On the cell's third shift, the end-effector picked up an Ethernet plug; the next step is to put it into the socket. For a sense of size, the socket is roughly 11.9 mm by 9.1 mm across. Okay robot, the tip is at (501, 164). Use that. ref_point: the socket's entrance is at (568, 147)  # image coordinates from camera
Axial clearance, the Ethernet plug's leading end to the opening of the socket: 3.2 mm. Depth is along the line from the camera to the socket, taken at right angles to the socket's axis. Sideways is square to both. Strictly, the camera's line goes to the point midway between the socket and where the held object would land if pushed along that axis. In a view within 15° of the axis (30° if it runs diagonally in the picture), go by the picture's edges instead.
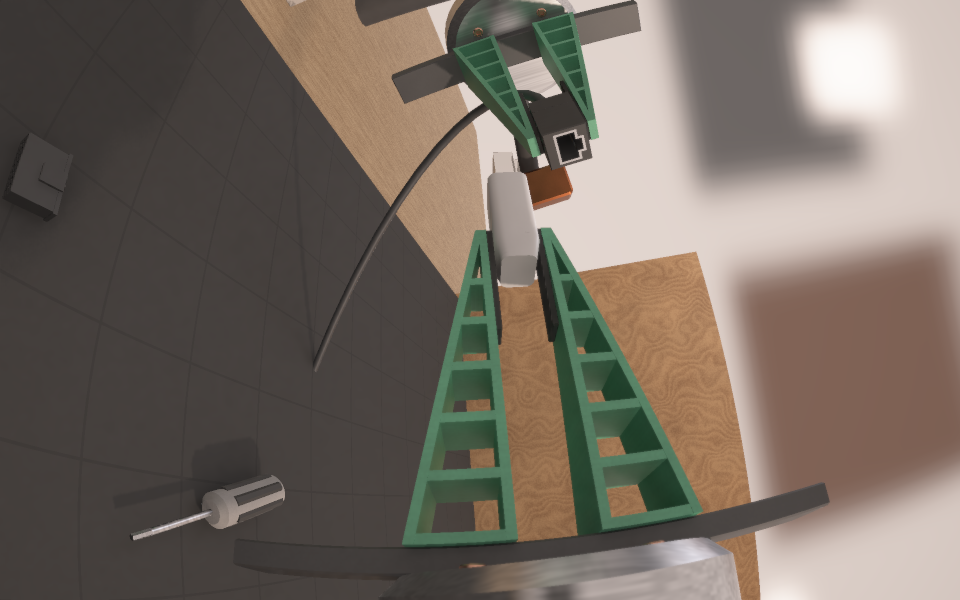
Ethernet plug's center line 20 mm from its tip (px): (507, 202)
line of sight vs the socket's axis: 37.9°
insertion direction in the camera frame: [-0.12, -0.79, 0.61]
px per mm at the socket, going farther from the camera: 2.2
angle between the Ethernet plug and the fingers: 0.0°
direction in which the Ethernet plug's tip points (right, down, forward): [-0.06, -0.80, 0.59]
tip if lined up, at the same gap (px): (570, 152)
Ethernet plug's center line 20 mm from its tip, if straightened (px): (511, 200)

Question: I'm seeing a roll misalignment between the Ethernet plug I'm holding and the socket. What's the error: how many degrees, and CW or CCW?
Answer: 18.0° CW

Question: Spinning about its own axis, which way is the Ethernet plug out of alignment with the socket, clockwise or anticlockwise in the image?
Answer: It's out clockwise.

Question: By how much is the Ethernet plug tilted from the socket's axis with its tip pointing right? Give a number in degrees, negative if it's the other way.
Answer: 3.7
